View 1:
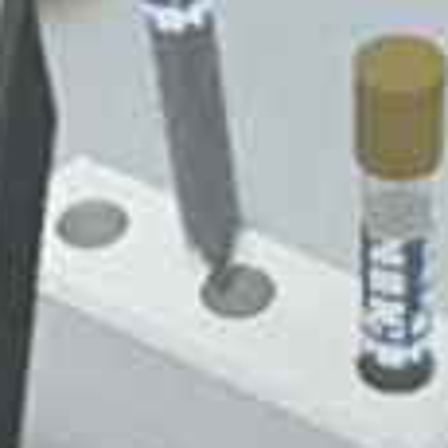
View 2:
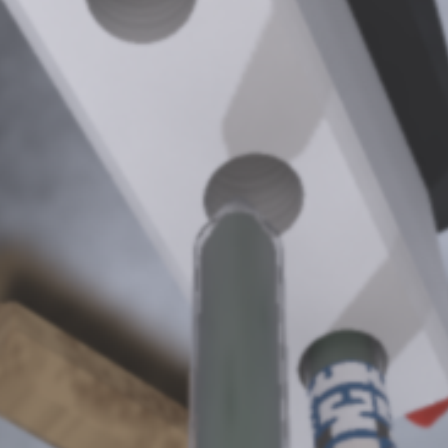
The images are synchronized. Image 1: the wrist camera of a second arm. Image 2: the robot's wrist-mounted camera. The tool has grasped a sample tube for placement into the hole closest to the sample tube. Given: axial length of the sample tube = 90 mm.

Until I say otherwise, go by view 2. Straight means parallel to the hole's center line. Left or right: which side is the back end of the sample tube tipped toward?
Left
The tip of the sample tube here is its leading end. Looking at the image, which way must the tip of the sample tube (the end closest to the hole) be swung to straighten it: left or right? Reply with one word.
left
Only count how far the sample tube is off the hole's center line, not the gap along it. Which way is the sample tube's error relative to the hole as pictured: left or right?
Left
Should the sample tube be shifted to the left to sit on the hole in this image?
No
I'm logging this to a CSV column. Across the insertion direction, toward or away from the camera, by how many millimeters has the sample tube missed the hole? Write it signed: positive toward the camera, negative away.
1.6
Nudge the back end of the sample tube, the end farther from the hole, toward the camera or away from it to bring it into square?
Away from it
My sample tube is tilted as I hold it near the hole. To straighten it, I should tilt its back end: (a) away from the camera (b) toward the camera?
a
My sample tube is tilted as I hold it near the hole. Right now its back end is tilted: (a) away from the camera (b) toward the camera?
b
